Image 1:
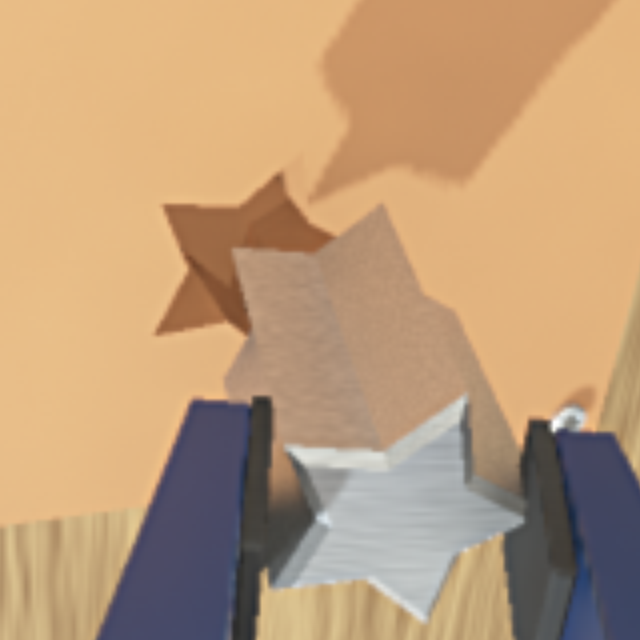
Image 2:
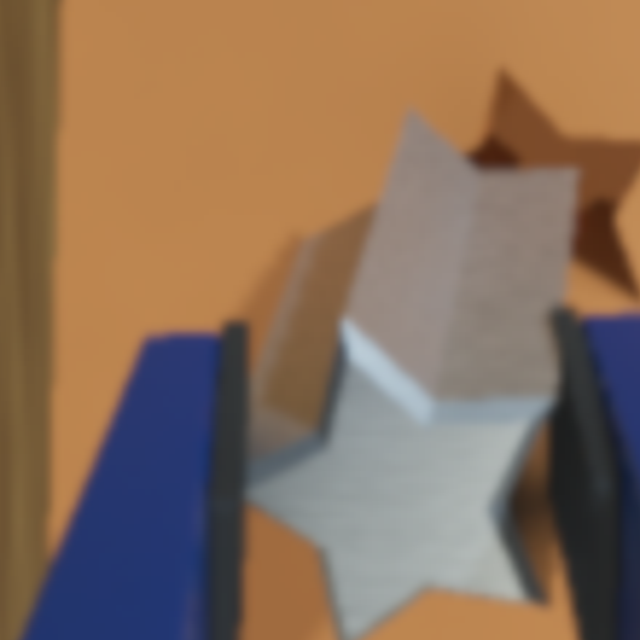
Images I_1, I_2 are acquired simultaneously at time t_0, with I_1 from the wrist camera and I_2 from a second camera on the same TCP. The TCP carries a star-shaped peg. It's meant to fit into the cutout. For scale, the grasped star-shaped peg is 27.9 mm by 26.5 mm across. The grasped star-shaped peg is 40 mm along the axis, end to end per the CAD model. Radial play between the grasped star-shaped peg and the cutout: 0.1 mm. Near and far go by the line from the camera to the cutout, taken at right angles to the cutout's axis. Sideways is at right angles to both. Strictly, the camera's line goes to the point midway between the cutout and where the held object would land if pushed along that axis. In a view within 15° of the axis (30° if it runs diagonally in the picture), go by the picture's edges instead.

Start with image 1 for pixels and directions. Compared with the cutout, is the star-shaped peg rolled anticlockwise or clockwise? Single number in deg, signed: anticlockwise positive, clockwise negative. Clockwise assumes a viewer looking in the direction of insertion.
+2
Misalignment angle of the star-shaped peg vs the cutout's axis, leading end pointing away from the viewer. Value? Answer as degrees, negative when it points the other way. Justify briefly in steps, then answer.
Leading end at (328, 308)
30 mm back along its center line: (381, 462)
If it were straight, that would be at (439, 458)
The difference has a component of 25.9 px toward the viewer
At about 7.16 px/mm, that's 25.9 / 7.16 = 3.6 mm
Its back end leans asin(3.6 / 30) = 7° that way, so its leading end points away from the viewer
So: +7
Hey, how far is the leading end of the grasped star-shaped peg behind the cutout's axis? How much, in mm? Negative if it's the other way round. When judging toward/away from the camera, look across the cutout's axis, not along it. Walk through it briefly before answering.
Image 1: leading end at (328, 308), cutout at (253, 263)
Image 2: leading end at (455, 240), cutout at (536, 203)
Let g be the gap along the axis, d the offset away from image 1's camera, and s the offset to the right in image 1
s ≈ 4.0 mm
In image 1 it looks 9.0 mm out along the axis: 0.58 g + 0.81 d - 0.01 s = 9.0
In image 2 it looks 7.1 mm out along the axis: 0.5 g - 0.4 d + 0.76 s = 7.1
Solving: g = 10.8 mm, d = 3.4 mm
So: +3.4
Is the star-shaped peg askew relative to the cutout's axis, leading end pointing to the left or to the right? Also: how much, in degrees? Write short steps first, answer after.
Leading end at (328, 308)
30 mm back along its center line: (381, 462)
If it were straight, that would be at (439, 458)
The difference has a component of 49.6 px to the left
At about 10.13 px/mm, that's 49.6 / 10.13 = 4.9 mm
Its back end leans asin(4.9 / 30) = 9° that way, so its leading end points to the right
So: 9 degrees right
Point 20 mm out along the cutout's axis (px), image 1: (315, 351)
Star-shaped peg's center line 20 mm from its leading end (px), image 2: (429, 356)
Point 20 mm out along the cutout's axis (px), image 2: (478, 303)
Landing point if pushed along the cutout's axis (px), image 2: (487, 190)
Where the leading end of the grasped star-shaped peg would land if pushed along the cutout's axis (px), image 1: (294, 262)
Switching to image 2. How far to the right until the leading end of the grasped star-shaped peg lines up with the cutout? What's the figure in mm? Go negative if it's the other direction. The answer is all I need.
+4.9
